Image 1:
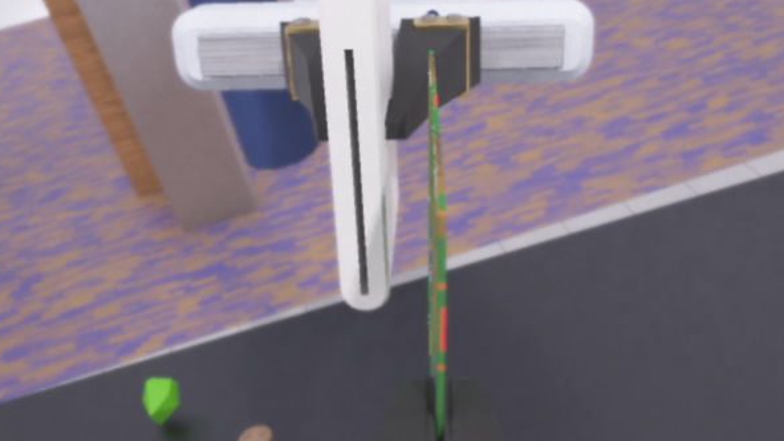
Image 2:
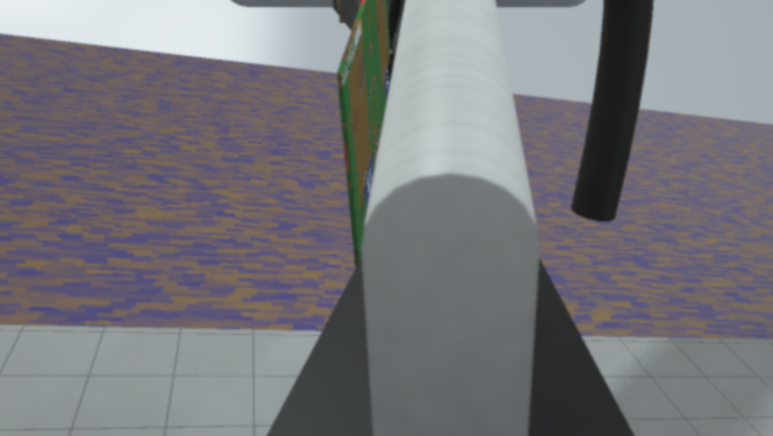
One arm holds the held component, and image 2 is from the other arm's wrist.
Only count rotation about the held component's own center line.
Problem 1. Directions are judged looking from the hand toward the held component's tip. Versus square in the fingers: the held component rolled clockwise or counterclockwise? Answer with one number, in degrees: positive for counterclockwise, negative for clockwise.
-1
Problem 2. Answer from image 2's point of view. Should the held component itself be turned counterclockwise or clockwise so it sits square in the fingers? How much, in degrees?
1° clockwise
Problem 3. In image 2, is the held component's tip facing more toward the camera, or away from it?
Toward
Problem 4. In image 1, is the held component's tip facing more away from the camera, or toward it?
Away
